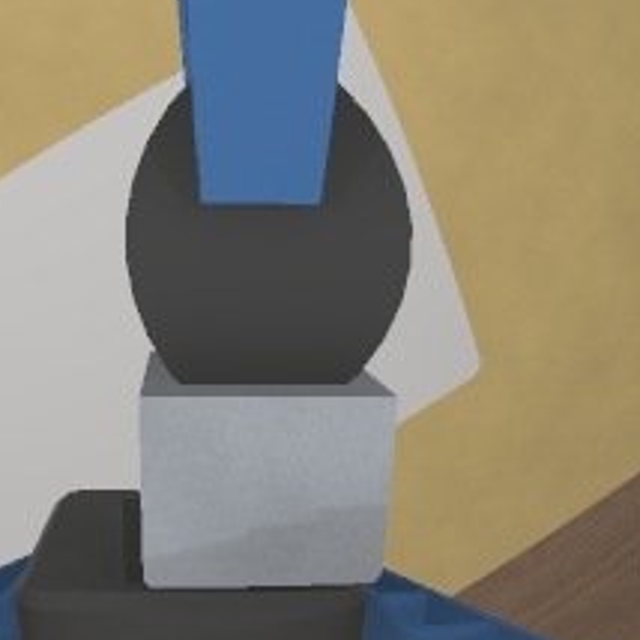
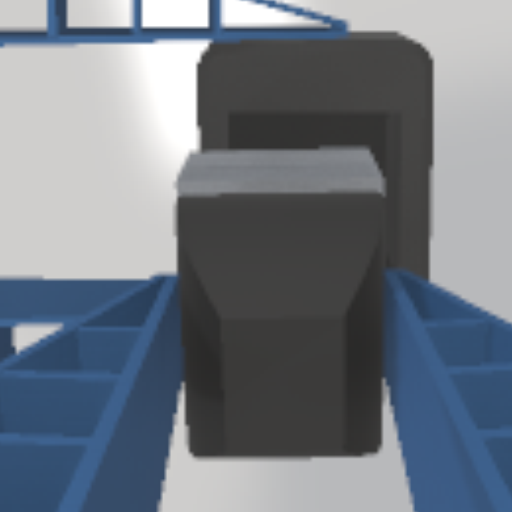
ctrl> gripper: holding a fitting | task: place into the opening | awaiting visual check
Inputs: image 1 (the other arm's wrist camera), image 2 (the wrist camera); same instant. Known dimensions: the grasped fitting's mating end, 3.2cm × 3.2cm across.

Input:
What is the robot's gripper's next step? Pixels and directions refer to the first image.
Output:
Move the fitting 6.0 mm left and 5.4 mm to the far side. Then push it straight in.
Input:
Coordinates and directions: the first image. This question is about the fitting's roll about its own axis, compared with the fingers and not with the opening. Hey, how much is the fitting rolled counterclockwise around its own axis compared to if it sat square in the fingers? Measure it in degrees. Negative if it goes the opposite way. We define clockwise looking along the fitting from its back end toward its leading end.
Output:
0
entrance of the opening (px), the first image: (214, 535)
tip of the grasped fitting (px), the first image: (253, 539)
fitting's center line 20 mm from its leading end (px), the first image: (256, 412)
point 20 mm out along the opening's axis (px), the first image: (216, 415)
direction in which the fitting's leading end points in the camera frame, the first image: [0.00, 0.96, 0.28]
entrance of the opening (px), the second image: (311, 200)
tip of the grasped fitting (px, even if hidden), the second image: (280, 233)
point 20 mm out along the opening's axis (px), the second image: (316, 229)
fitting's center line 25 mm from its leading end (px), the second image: (281, 276)
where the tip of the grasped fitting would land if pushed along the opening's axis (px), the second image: (280, 230)
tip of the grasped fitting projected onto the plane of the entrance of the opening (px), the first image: (252, 550)
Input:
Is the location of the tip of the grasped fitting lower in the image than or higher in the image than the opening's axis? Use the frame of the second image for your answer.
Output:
lower
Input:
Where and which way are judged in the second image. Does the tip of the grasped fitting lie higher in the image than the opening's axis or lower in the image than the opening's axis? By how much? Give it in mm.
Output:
5.7 mm lower
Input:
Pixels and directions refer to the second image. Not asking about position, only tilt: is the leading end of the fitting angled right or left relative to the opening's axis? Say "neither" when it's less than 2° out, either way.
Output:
neither
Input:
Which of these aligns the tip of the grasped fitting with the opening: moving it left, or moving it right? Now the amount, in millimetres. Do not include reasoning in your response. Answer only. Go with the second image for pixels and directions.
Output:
5.7 mm right
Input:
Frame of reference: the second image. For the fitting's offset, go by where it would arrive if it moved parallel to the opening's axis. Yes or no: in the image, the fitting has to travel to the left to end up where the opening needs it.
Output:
No
